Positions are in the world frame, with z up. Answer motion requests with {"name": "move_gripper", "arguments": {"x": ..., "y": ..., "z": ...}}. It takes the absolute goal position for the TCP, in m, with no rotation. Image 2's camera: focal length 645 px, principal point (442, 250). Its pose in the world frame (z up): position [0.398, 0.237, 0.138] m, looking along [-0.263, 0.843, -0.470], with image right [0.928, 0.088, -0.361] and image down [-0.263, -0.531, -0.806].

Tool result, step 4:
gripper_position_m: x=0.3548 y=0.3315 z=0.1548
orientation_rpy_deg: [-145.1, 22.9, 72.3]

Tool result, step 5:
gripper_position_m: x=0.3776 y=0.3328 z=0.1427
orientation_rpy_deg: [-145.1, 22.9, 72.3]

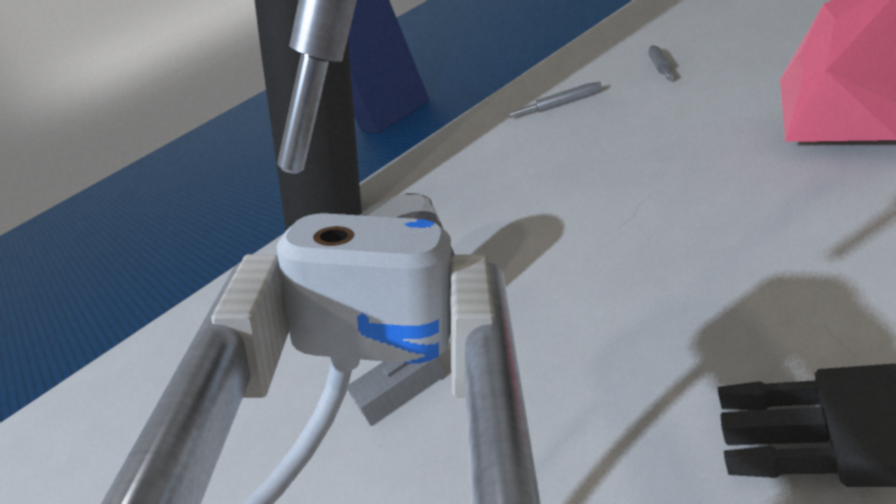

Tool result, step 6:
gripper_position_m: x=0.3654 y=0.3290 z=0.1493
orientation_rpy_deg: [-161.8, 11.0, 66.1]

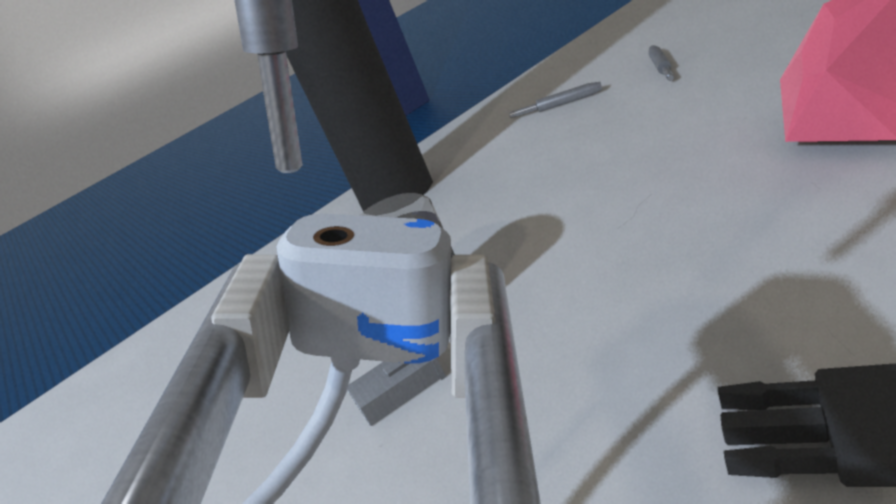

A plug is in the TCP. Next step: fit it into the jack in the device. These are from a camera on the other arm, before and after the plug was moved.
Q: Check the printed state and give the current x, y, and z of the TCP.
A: x=0.3654 y=0.3290 z=0.1493
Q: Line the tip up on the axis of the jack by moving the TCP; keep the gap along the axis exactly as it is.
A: {"name": "move_gripper", "arguments": {"x": 0.3709, "y": 0.3288, "z": 0.1472}}
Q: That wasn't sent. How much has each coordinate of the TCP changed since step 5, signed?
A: x=-0.0122 y=-0.0038 z=0.0066
